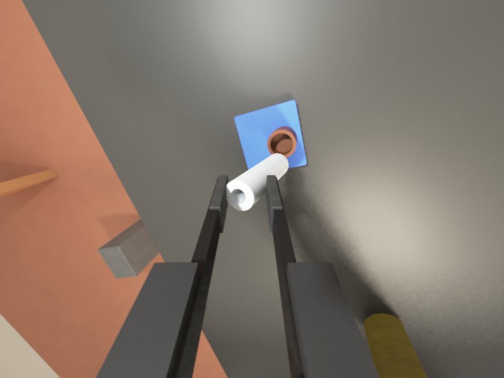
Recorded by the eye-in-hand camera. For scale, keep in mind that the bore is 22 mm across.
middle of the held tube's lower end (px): (277, 164)
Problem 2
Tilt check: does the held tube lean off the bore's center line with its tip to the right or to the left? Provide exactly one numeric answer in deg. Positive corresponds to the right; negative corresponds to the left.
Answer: 13
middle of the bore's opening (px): (281, 144)
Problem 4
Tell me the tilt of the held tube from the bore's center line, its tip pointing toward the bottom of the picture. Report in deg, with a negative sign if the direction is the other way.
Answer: -1
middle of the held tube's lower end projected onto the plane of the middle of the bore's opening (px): (279, 160)
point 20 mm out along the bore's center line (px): (279, 148)
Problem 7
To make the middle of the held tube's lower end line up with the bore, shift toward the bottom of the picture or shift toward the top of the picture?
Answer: up
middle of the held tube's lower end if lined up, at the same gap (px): (280, 147)
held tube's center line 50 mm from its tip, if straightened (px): (270, 182)
